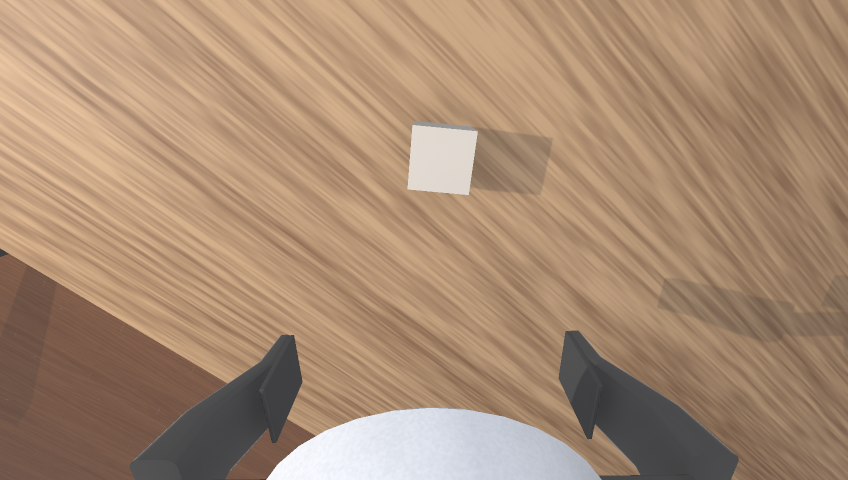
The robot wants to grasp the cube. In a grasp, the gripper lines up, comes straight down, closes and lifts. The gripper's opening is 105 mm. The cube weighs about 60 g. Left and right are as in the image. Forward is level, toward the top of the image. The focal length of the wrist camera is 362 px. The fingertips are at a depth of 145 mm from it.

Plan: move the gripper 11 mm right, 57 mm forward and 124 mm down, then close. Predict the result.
It's held firmly, and lifts cleanly.

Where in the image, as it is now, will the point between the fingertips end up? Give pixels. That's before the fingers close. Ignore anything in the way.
[445, 161]

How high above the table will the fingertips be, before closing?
33 mm
